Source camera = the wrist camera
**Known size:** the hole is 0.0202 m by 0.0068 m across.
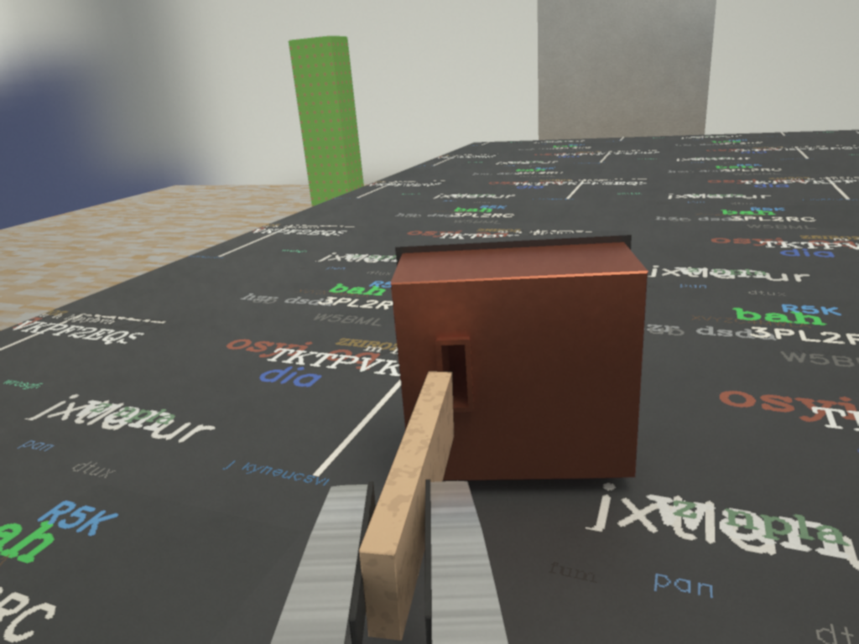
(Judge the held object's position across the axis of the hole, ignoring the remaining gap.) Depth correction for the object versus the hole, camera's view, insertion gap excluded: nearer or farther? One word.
nearer
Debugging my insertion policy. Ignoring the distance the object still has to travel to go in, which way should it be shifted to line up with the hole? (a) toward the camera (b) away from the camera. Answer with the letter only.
a
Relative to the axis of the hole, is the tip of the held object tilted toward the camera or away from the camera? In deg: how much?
Toward, 1 degree
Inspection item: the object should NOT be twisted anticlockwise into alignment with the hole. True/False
False
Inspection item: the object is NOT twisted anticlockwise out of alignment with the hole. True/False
True
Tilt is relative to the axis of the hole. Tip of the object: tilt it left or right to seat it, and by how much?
Left by 6°
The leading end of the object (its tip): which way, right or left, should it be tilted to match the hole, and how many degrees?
Left, 6°
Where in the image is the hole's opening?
[454, 376]
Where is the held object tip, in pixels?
[441, 404]
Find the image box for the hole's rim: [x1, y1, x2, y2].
[440, 344, 468, 408]
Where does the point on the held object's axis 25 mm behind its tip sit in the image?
[425, 456]
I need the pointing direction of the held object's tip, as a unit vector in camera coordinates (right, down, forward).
[0.17, -0.37, 0.91]
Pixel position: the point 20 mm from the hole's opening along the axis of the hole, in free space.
[452, 412]
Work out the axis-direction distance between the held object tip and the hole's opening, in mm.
11.5 mm
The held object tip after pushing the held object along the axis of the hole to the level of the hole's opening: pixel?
[443, 384]
